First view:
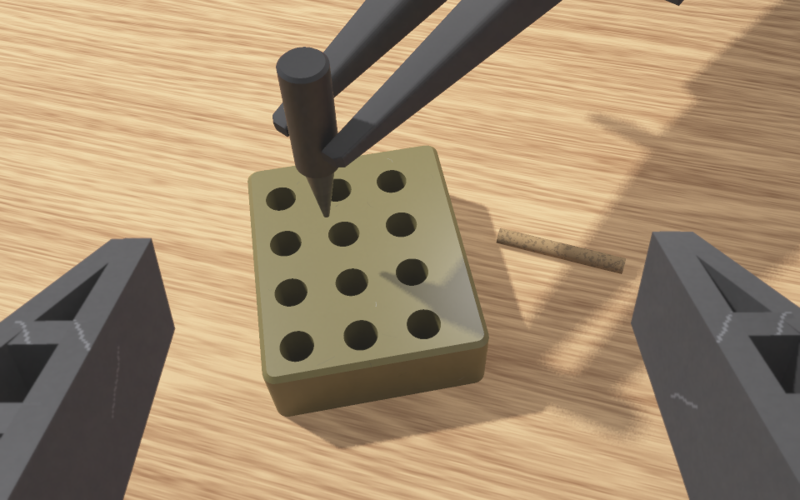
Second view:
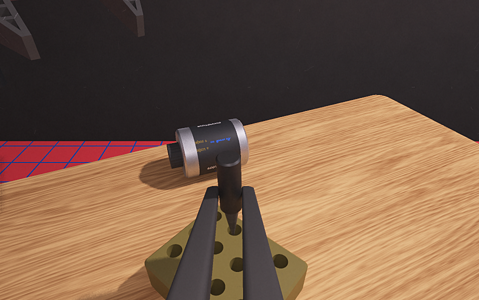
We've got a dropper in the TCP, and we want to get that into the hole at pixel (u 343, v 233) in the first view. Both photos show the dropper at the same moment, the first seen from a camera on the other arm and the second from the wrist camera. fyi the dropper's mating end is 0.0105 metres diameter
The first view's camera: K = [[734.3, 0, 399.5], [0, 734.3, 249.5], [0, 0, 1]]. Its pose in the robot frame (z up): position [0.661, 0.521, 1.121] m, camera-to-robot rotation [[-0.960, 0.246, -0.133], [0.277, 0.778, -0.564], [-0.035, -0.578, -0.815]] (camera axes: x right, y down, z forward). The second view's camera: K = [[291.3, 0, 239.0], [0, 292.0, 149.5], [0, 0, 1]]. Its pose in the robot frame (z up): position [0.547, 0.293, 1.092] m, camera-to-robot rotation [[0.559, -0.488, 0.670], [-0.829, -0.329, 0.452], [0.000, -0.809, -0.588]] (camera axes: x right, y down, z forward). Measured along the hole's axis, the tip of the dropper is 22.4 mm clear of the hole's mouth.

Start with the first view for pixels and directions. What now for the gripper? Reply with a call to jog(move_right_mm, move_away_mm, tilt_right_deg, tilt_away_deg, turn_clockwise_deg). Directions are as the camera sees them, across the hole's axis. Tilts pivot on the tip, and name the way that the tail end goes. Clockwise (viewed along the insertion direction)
jog(4.8, 8.0, -1, 1, 0)
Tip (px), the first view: (326, 215)
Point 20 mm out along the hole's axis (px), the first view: (338, 199)
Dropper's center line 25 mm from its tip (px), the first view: (318, 165)
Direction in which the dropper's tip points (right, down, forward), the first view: [0.01, 0.57, 0.82]
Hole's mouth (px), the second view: (237, 264)
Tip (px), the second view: (232, 233)
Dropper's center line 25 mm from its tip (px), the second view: (231, 208)
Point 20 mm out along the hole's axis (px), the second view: (237, 246)
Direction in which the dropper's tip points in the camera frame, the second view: [0.03, 0.81, 0.59]
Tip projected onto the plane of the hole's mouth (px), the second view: (233, 253)
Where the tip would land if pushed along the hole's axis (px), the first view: (333, 253)
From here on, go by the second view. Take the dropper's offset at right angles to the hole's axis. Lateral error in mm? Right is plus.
-2.9 mm
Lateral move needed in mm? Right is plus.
2.9 mm
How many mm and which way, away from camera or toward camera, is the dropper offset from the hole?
8.8 mm away from the camera.
